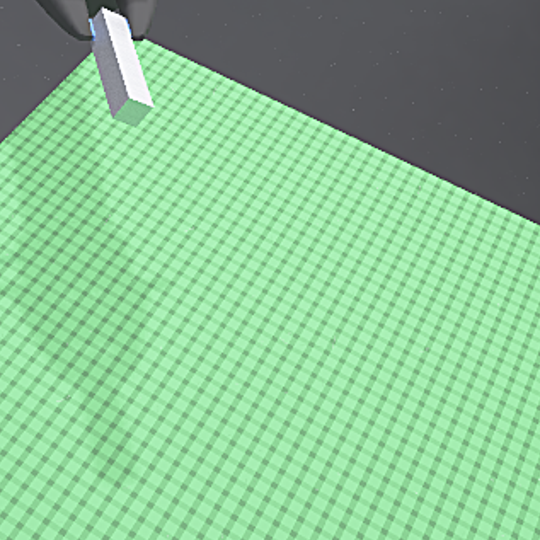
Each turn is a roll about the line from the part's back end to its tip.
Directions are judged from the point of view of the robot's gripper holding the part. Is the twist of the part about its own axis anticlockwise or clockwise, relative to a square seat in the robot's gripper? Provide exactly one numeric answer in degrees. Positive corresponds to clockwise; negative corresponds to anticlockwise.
-25
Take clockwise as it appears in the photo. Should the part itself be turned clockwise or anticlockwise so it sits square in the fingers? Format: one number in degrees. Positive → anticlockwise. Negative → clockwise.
25
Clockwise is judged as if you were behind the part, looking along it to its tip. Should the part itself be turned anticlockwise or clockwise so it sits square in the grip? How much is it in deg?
clockwise, 25°
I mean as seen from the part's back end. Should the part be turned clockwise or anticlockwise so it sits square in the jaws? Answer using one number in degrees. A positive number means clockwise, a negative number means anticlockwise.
25
